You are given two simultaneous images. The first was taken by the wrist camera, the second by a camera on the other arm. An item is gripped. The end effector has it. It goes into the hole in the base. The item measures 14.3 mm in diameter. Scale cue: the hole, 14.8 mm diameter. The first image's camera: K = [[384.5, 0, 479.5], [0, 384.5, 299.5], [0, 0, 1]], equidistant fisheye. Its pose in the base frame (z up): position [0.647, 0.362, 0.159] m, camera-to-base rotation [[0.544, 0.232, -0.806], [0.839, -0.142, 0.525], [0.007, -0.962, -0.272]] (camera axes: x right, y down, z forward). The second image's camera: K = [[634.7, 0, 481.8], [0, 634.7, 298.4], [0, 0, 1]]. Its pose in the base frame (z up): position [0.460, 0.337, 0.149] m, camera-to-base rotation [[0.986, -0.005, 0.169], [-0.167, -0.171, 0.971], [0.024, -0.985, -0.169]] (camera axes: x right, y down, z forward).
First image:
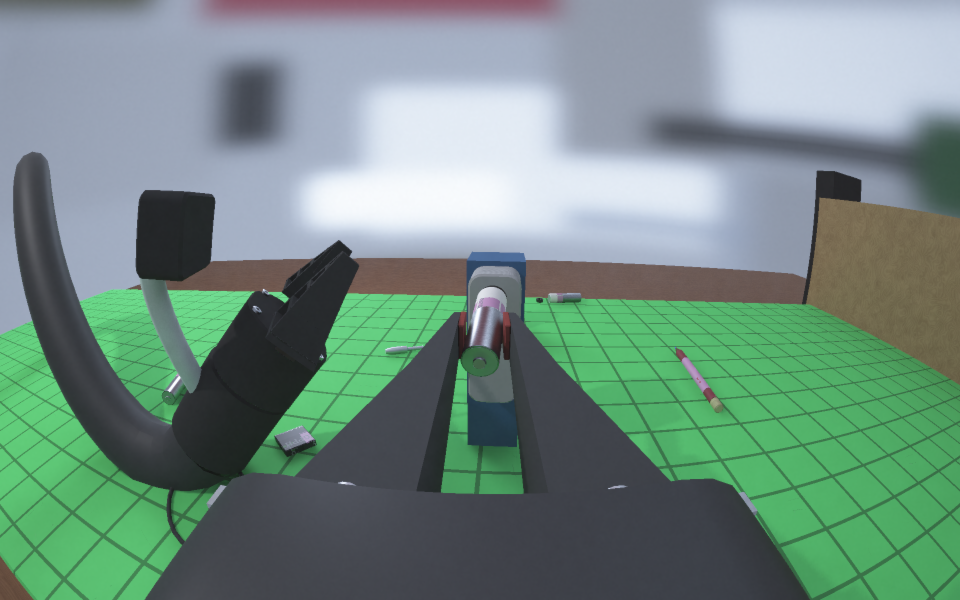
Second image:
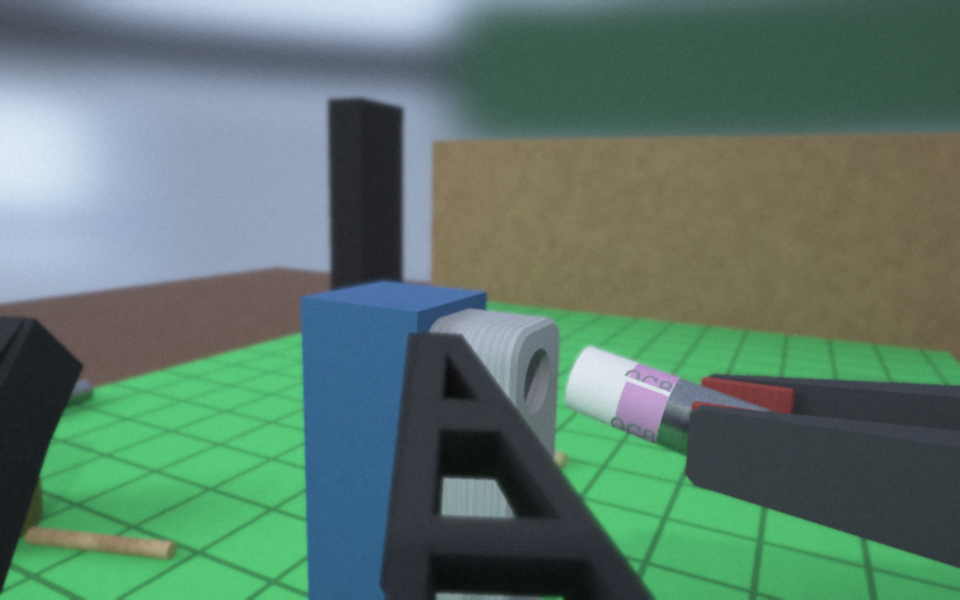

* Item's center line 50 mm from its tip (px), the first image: [479, 362]
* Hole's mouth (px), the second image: [537, 381]
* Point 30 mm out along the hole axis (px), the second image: [675, 404]
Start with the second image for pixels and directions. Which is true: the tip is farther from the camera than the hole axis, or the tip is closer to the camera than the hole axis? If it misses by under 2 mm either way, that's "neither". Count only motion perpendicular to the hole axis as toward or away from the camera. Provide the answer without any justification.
neither
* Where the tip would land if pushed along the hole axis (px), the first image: [492, 295]
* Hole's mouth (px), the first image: [492, 299]
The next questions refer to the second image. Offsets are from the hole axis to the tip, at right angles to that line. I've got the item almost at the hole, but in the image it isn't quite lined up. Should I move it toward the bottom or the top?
bottom
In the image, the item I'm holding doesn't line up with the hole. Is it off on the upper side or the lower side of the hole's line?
upper
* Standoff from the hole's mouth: 9.5 mm
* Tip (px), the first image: [491, 300]
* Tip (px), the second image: [578, 377]
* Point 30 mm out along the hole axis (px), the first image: [489, 318]
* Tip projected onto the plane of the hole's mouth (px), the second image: [537, 370]
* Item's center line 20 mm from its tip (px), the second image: [669, 411]
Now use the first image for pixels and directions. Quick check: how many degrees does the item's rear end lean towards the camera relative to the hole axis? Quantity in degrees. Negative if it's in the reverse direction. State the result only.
-11
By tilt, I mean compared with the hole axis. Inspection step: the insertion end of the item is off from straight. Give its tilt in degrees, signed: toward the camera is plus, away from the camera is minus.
11°
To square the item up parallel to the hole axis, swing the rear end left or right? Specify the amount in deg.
Right, 1°
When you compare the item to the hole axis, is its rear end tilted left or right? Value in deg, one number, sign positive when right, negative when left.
-1
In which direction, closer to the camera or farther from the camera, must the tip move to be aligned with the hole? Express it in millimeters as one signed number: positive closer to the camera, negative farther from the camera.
-2.4
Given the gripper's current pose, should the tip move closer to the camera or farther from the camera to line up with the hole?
Farther
